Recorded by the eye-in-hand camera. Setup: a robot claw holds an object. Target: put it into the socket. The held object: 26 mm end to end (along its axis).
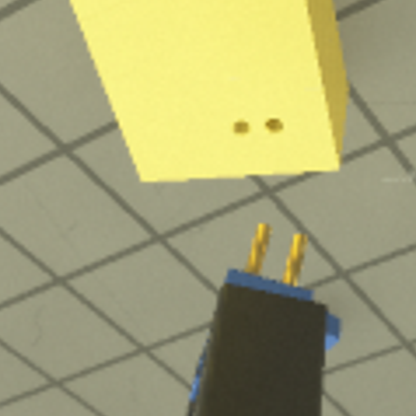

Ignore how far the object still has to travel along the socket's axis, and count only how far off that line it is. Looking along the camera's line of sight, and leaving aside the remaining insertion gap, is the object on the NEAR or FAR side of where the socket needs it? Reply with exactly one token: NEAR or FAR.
NEAR

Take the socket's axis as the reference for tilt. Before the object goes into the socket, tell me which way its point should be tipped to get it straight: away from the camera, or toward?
Away

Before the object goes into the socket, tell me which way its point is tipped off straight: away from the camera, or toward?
Toward

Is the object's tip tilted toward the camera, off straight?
Yes.

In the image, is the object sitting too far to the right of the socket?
Yes

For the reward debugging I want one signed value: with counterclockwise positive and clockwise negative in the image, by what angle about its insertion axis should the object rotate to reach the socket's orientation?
24°

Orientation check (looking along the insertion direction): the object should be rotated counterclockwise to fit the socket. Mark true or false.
True

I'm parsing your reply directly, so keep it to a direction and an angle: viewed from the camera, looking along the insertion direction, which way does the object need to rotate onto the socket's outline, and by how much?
counterclockwise 24°
